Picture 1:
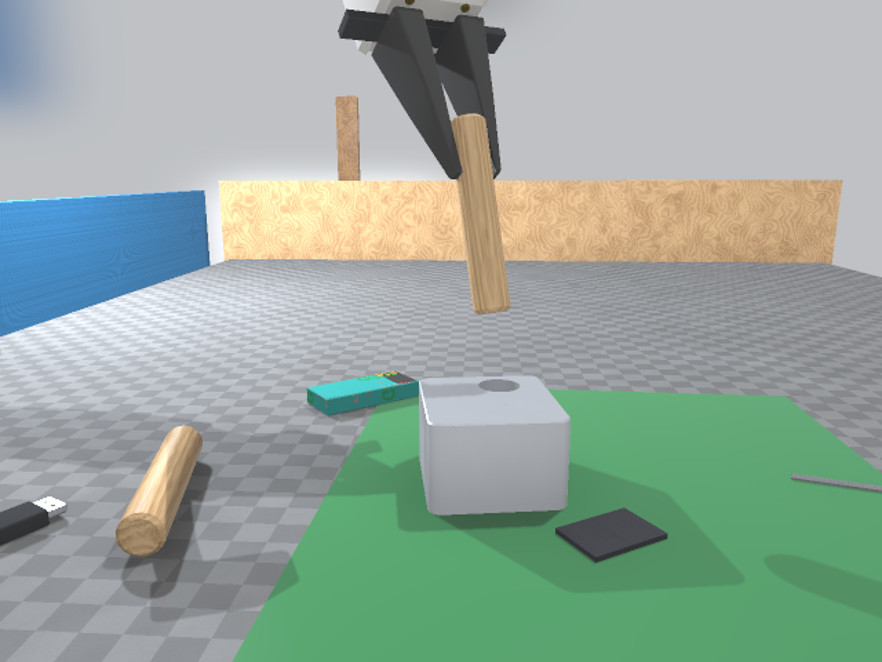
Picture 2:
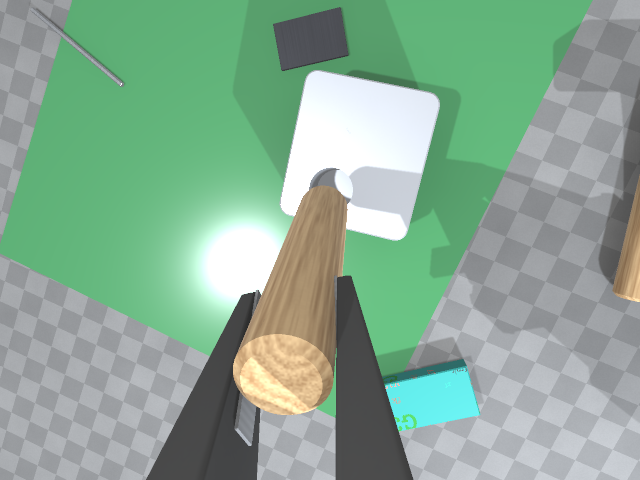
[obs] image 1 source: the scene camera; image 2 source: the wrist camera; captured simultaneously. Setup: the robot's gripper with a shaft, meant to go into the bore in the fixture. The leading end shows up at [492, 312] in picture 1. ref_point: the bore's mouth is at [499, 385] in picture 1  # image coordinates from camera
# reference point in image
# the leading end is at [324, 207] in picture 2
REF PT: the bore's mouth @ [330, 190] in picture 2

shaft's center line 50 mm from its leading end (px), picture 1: [479, 216]
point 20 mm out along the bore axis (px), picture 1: [499, 347]
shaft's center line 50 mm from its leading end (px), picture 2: [310, 262]
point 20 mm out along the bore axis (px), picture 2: [325, 190]
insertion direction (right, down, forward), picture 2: [0.14, -0.13, 0.98]
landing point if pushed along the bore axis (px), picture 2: [334, 203]
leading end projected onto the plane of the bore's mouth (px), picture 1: [491, 382]

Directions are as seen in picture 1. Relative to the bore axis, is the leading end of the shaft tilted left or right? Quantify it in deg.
right, 8.7°

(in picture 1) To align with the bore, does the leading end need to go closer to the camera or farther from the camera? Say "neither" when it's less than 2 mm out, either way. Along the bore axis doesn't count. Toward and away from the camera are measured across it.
closer

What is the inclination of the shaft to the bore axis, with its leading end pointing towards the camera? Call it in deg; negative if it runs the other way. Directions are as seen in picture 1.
13.6

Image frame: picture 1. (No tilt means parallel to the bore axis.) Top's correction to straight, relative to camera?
13.6° toward the camera.

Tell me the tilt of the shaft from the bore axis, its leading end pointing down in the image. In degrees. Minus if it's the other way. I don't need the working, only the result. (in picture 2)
-15.9

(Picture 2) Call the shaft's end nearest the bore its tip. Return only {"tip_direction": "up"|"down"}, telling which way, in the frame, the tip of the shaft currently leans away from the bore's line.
{"tip_direction": "up"}

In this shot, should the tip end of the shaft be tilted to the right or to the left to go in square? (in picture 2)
It should be tilted to the right.

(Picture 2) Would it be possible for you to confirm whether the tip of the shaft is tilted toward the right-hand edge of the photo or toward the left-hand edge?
It is tilted toward the left-hand edge.
